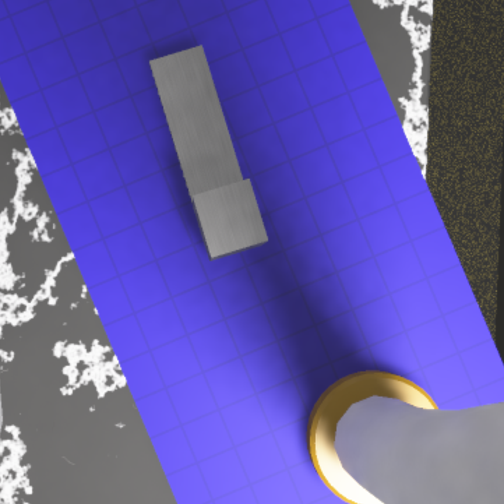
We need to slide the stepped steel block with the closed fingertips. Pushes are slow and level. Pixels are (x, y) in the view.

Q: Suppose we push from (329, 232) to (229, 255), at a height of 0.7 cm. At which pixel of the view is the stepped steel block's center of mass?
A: (215, 183)

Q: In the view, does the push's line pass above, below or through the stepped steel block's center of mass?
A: Below it

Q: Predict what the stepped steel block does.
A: It slides, and turns clockwise by about 20° (seen from above).
